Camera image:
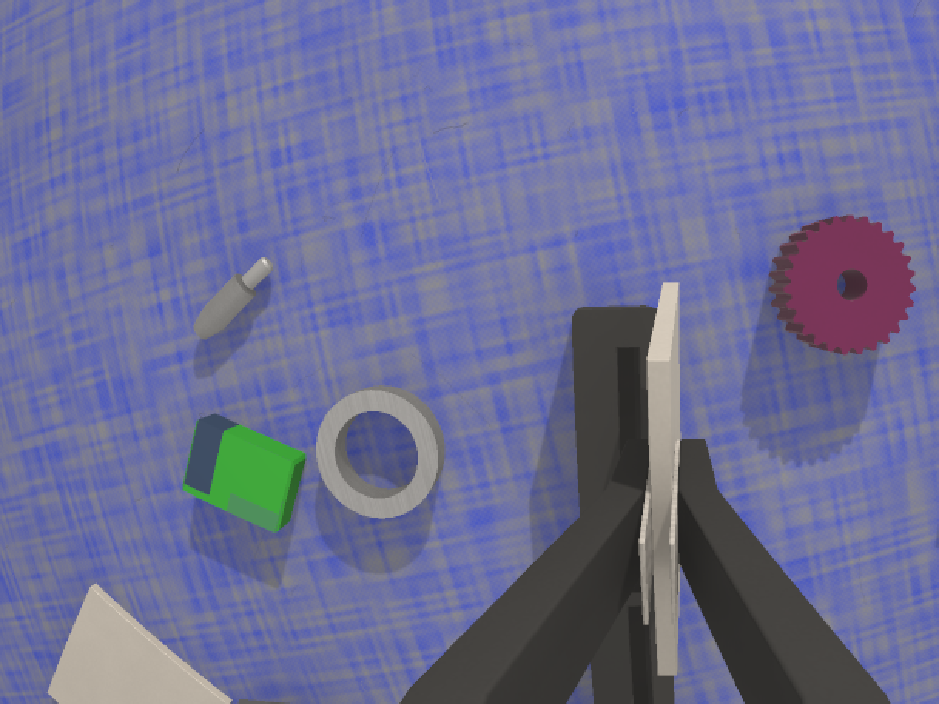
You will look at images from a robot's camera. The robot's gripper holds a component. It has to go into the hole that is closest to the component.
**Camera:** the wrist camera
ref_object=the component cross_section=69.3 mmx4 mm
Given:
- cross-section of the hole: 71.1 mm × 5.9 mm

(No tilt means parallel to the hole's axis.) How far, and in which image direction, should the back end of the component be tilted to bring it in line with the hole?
8° to the right

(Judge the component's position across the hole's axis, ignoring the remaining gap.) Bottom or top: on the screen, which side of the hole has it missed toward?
top

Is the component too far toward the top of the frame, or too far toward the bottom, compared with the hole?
Too far toward the top

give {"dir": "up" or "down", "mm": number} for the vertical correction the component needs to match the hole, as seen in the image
{"dir": "down", "mm": 19}

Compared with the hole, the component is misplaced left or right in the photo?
Right

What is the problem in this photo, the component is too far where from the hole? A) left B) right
B

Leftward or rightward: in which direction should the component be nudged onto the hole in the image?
Leftward

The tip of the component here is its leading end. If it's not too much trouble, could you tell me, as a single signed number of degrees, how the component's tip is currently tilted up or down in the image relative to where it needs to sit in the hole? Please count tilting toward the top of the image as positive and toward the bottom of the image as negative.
+12°
